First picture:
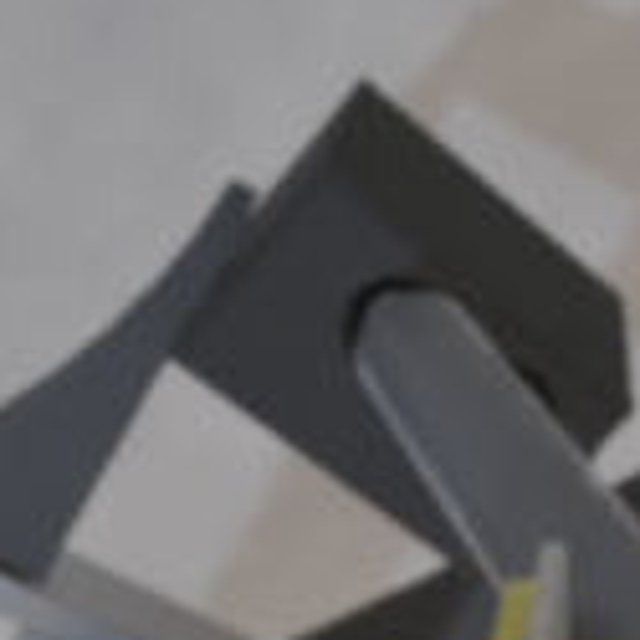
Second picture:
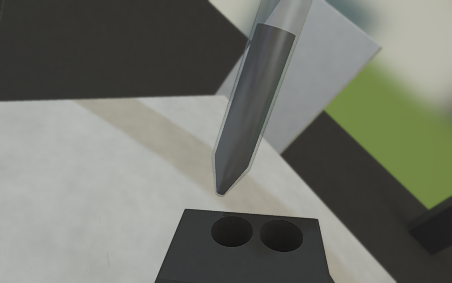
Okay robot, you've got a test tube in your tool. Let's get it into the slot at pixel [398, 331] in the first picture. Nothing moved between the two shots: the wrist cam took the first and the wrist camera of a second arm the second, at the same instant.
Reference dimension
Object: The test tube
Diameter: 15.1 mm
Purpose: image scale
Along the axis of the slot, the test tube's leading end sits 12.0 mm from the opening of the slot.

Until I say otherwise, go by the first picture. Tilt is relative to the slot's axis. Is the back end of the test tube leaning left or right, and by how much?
Right, 21°
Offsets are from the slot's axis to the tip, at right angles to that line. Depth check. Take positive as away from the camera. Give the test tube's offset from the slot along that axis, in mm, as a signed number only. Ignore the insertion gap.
-7
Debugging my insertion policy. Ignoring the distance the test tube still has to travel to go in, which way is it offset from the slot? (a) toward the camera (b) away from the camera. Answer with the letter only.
a
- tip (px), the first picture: [386, 309]
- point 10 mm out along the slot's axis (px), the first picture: [392, 359]
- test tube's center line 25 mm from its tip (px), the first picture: [445, 389]
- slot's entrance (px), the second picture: [231, 230]
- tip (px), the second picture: [219, 194]
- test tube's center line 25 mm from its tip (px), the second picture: [240, 133]
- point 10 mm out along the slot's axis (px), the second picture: [231, 209]
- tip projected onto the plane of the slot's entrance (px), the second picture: [220, 218]
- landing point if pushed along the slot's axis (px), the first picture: [395, 278]
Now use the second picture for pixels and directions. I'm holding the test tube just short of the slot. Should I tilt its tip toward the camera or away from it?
Away from the camera.
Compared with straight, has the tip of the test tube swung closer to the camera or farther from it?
closer
